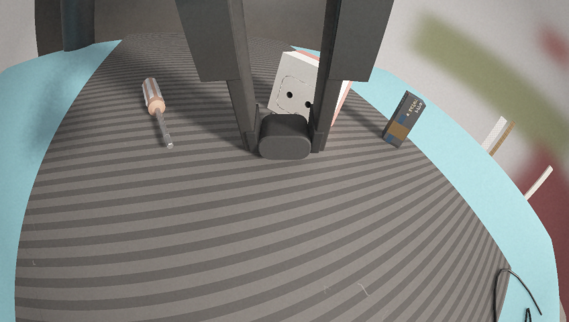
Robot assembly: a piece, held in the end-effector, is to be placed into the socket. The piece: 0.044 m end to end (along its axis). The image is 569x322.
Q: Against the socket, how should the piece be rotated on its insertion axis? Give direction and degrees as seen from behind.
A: Clockwise 15°
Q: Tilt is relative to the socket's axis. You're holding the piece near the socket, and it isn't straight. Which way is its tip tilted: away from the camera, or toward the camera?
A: away
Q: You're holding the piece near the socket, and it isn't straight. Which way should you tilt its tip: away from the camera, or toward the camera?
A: toward
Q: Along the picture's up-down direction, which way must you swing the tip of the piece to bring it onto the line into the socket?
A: Downward
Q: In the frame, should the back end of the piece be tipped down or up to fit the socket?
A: up
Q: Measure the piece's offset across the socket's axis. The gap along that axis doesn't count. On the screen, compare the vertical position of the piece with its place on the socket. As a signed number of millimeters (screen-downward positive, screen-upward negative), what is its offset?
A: +5.3 mm
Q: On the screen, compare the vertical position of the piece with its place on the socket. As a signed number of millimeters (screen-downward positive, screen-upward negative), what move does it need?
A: -5.3 mm
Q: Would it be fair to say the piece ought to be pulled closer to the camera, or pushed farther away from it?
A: pulled
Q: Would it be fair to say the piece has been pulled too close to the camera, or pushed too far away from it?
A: pushed
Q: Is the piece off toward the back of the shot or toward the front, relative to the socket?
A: Toward the back
